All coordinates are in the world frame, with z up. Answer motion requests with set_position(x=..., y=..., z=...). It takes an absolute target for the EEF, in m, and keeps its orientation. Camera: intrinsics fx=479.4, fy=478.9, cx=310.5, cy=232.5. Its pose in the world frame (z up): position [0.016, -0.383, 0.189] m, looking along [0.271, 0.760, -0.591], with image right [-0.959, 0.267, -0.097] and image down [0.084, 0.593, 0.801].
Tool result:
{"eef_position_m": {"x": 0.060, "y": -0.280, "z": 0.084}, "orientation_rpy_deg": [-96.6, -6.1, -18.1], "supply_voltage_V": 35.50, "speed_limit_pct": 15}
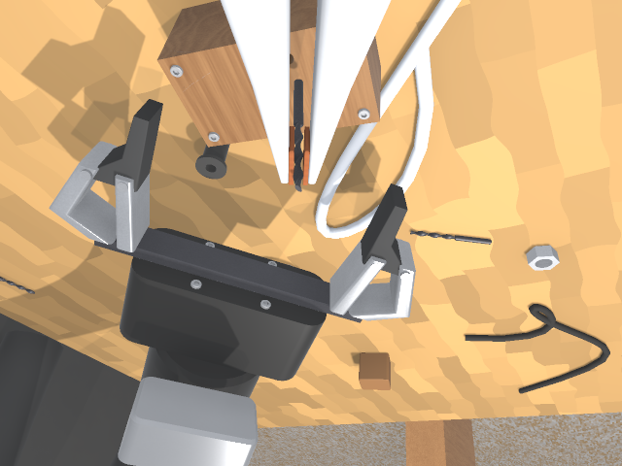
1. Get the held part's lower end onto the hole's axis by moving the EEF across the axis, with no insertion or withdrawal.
set_position(x=0.063, y=-0.286, z=0.084)

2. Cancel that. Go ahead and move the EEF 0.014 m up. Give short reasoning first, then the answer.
Now at {"x": 0.060, "y": -0.280, "z": 0.084}
Move by {"x": 0.000, "y": 0.000, "z": 0.014}
x: 0.060 + 0.000 = 0.060
y: -0.280 + 0.000 = -0.280
z: 0.084 + 0.014 = 0.098
So: set_position(x=0.060, y=-0.280, z=0.098)
